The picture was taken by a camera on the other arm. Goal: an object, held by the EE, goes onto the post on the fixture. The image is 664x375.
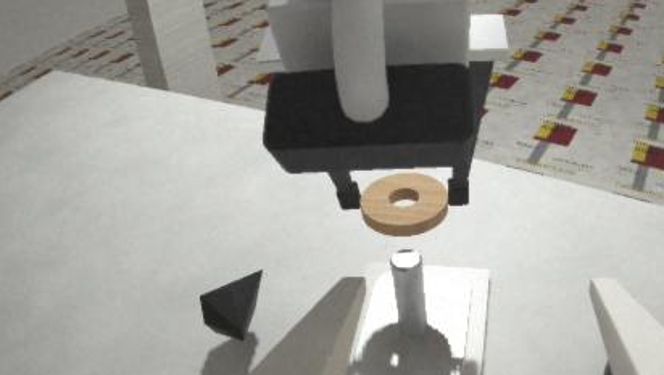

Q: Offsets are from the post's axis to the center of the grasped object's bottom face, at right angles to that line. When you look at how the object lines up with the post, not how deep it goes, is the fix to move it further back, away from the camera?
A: No
